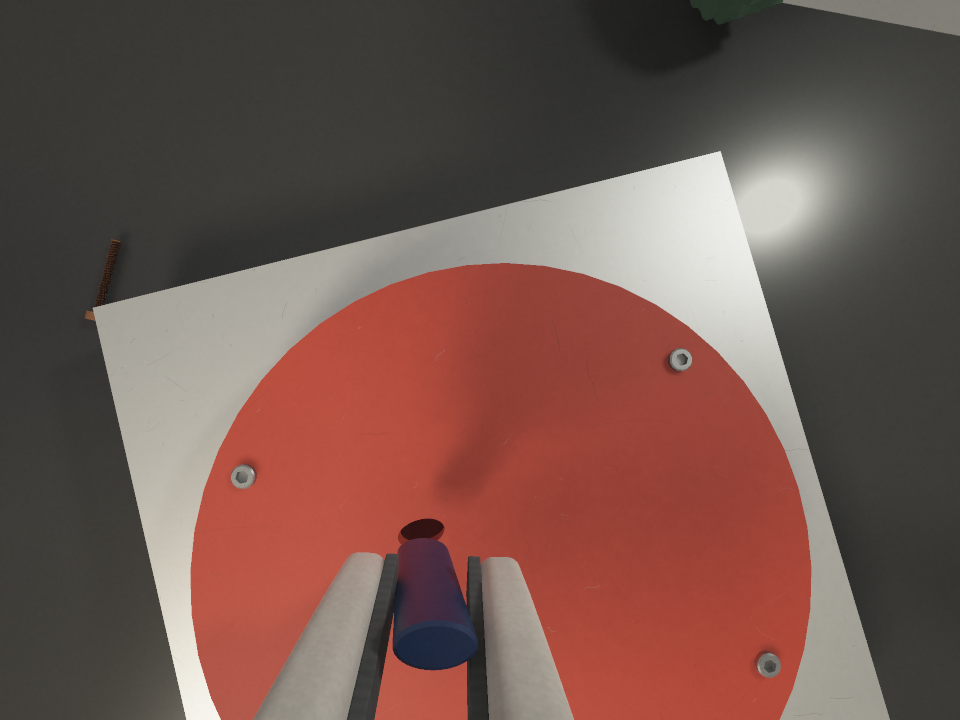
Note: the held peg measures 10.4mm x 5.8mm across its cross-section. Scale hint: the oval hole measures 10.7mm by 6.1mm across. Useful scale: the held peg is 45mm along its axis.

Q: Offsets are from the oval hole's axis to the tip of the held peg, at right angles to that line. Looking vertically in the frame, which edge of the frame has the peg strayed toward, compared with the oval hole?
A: The bottom edge

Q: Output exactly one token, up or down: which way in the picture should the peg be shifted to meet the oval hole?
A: up

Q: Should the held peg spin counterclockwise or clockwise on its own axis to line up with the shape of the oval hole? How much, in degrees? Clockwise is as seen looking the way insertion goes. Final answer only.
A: 17° counterclockwise

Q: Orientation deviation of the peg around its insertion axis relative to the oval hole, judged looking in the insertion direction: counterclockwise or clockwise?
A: clockwise

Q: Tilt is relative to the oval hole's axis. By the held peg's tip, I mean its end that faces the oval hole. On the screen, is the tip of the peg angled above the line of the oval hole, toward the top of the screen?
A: No

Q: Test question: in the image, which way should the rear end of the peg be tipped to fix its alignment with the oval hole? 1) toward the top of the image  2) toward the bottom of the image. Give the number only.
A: 2

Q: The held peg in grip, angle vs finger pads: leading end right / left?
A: left
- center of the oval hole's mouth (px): (421, 533)
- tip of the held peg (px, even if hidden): (423, 552)
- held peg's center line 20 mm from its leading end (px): (427, 582)
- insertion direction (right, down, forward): [-0.03, 0.06, 1.00]

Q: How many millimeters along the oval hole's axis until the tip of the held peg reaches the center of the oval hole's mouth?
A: Unclear from nearly end-on: probably 1 to 14 mm. A look from the side would settle it.
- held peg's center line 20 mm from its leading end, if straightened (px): (415, 586)
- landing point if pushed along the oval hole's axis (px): (426, 537)
